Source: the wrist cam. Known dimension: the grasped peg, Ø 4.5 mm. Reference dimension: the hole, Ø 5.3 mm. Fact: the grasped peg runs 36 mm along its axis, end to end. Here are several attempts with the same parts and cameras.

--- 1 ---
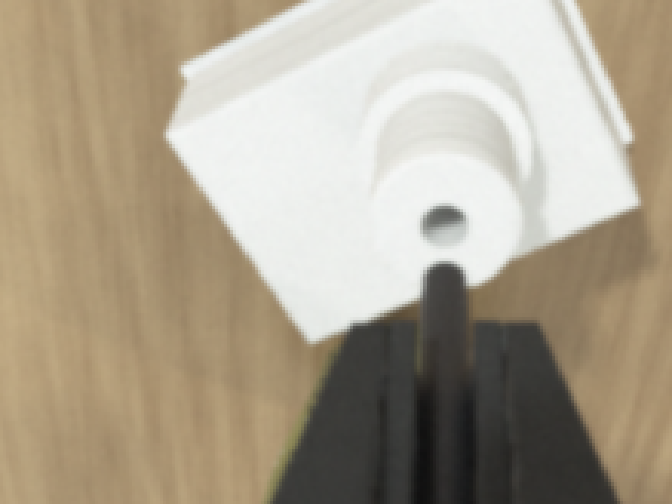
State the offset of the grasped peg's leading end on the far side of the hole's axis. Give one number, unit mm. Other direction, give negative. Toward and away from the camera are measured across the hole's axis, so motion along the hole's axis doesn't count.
0
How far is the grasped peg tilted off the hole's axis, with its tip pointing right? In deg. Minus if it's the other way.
0
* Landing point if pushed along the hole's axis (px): (444, 226)
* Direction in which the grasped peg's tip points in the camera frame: [0.00, -0.63, 0.78]
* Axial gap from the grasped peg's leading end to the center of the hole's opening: 10 mm

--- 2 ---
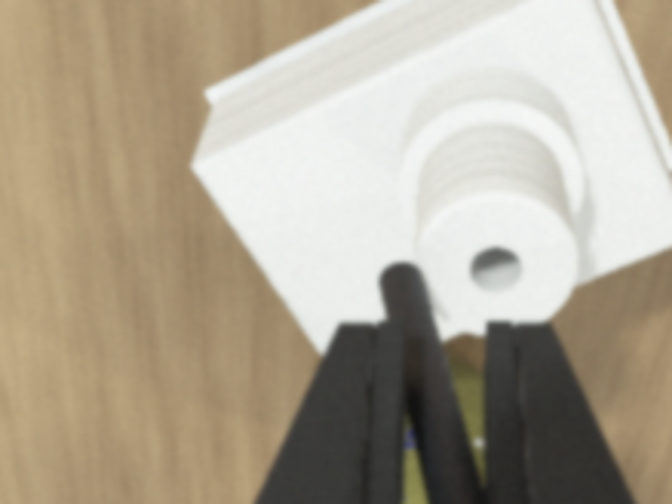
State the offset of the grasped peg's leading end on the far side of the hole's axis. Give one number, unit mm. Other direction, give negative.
1
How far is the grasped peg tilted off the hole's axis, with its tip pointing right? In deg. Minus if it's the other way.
-9
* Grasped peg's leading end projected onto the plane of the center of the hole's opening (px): (400, 275)
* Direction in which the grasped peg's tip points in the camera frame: [-0.16, -0.62, 0.76]
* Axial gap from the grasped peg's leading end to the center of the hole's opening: 1 mm

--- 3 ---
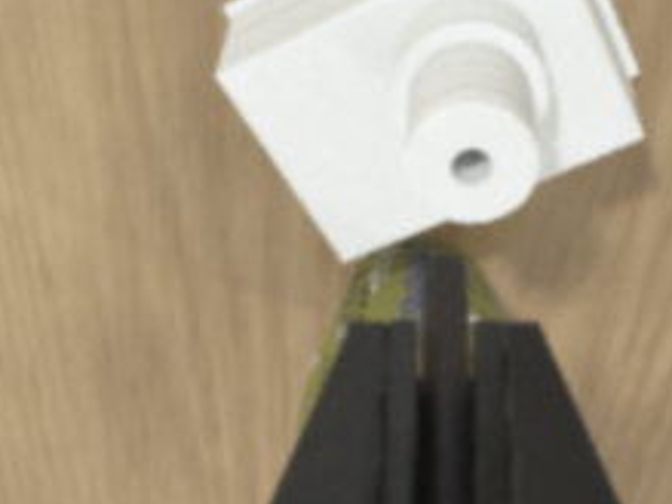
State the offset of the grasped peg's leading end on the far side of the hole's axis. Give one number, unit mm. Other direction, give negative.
-7
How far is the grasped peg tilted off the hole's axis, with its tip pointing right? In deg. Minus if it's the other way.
0
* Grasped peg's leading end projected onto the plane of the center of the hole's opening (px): (444, 118)
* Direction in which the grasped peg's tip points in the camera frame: [0.00, -0.66, 0.75]
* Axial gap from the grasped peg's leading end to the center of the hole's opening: 29 mm

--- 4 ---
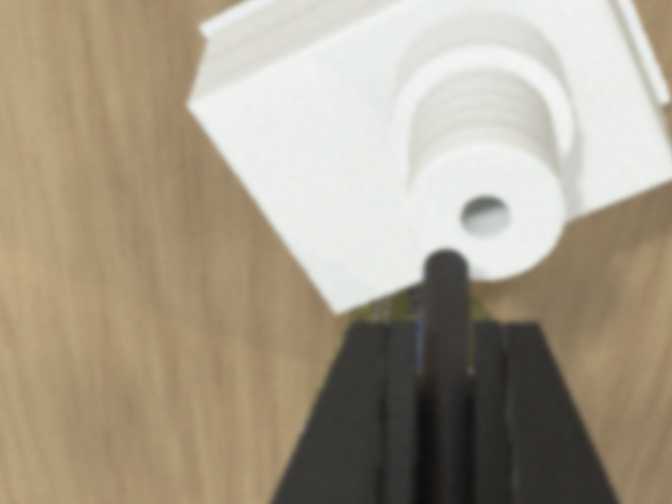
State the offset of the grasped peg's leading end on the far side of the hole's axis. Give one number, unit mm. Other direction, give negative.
1
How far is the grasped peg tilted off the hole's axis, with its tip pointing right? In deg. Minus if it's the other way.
0
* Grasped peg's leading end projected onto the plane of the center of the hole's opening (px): (446, 224)
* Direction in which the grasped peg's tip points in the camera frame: [0.00, -0.69, 0.72]
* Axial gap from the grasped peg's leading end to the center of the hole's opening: 7 mm

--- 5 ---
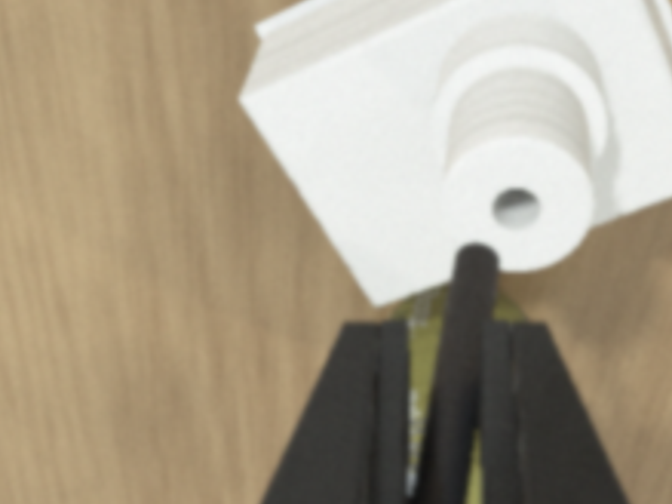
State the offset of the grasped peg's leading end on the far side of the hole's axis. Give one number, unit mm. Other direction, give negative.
-2
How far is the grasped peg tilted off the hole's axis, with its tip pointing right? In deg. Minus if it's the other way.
3
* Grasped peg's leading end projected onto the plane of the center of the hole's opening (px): (481, 194)
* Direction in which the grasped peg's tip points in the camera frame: [0.12, -0.72, 0.69]
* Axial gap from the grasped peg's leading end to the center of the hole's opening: 11 mm

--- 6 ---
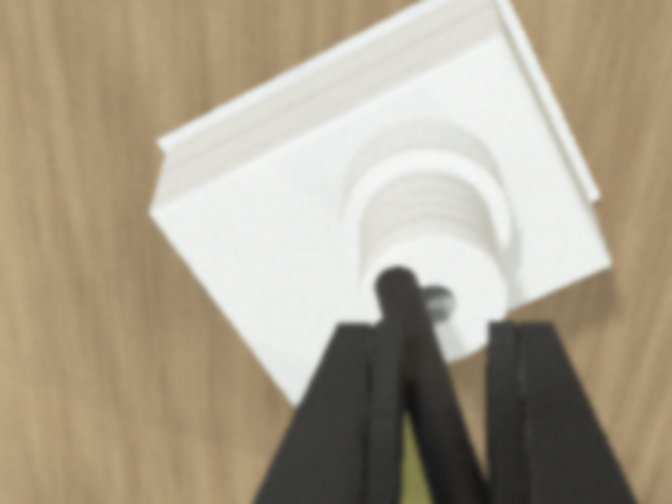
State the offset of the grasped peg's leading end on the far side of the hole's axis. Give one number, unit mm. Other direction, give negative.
-9
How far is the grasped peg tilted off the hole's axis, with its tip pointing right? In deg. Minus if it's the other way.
-7
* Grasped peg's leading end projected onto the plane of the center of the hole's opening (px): (393, 235)
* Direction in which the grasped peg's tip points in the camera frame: [-0.19, -0.60, 0.78]
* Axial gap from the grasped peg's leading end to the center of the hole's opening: 9 mm

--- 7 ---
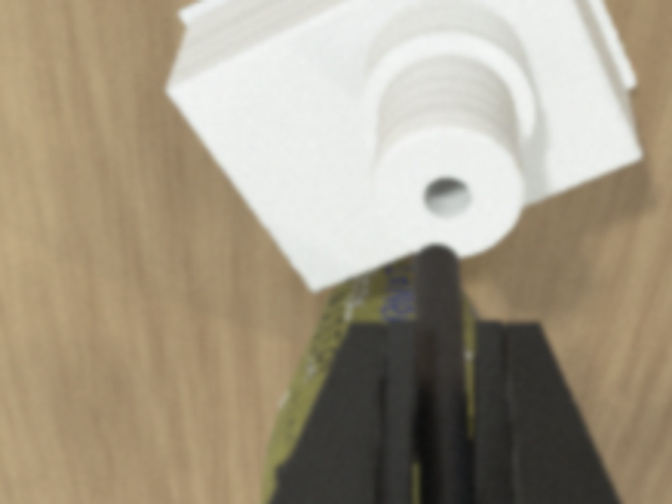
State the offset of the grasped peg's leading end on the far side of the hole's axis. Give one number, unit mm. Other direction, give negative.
-2
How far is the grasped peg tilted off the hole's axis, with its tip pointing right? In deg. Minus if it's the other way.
-2
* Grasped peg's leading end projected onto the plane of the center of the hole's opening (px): (436, 184)
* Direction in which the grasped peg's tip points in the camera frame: [-0.03, -0.71, 0.70]
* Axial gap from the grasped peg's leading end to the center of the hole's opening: 13 mm

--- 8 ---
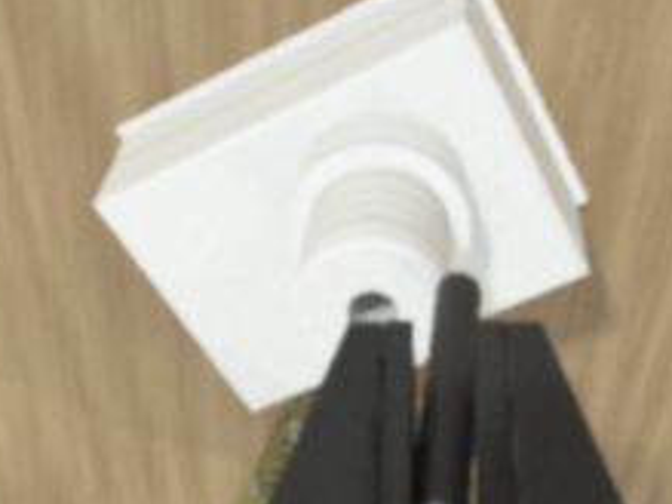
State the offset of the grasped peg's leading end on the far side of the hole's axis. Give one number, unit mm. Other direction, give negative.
-3
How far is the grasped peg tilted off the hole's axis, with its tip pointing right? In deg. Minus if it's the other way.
3
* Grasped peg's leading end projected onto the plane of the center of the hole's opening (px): (458, 289)
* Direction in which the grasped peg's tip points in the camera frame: [0.05, -0.57, 0.82]
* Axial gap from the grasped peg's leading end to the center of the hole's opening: 0 mm
